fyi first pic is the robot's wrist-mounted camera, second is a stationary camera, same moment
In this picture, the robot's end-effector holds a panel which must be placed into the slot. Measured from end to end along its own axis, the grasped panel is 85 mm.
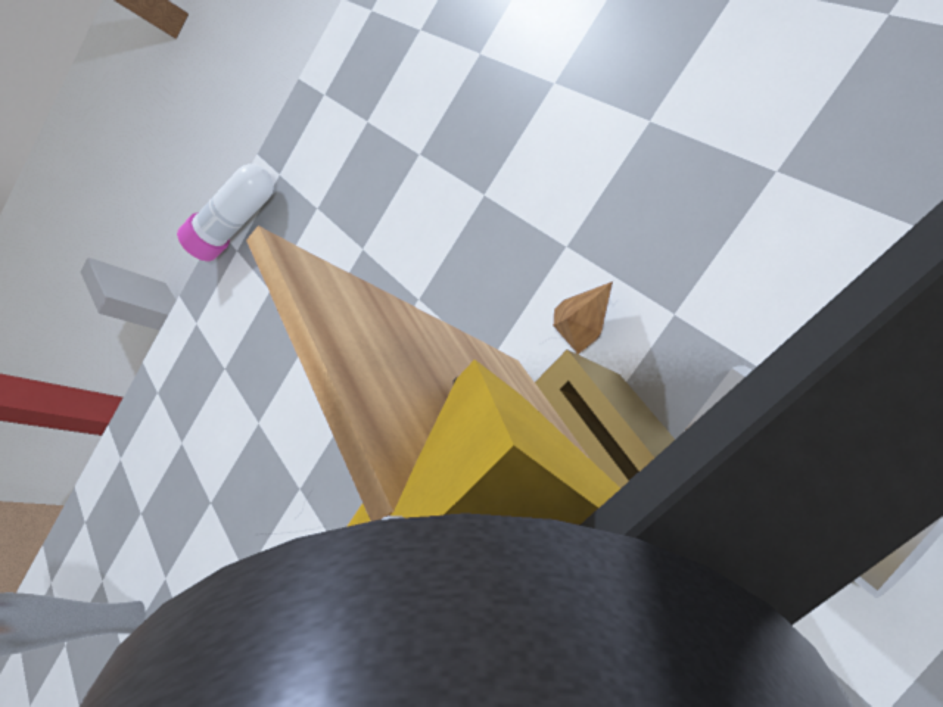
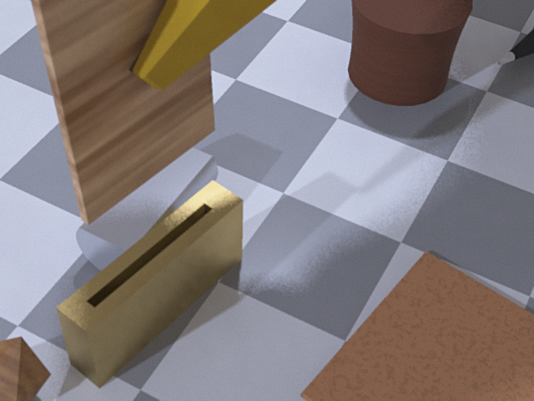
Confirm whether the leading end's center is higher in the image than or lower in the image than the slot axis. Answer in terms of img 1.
Lower
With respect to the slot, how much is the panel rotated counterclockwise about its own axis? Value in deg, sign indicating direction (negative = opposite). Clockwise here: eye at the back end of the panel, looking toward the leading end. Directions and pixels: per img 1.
0
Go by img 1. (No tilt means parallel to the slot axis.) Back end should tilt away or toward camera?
away
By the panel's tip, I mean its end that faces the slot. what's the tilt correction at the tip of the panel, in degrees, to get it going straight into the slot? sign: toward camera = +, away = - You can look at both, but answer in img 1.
+2°
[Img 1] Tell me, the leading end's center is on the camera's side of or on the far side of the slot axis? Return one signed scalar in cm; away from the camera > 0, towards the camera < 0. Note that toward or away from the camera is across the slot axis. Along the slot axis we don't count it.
-0.6
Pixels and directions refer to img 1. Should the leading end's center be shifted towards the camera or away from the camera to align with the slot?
Away
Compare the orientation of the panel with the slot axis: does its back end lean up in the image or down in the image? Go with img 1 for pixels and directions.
Up
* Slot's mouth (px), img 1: (620, 458)
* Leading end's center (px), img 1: (575, 449)
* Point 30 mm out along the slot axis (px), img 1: (566, 443)
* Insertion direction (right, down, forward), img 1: [0.62, 0.24, 0.74]
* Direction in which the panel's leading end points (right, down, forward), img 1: [0.58, 0.28, 0.77]
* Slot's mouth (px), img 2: (152, 252)
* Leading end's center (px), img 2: (151, 173)
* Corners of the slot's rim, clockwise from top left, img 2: (86, 301), (204, 203), (212, 208), (94, 307)
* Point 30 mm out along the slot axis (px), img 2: (147, 197)
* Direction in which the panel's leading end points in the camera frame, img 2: [0.01, 0.70, 0.71]
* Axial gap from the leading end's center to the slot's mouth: 3.6 cm
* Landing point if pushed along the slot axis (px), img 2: (157, 239)
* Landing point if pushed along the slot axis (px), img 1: (639, 467)
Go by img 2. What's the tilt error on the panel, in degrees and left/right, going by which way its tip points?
2° right
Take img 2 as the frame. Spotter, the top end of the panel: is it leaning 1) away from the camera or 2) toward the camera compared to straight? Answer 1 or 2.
1
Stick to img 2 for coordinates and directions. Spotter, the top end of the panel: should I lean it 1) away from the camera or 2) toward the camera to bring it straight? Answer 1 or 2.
2
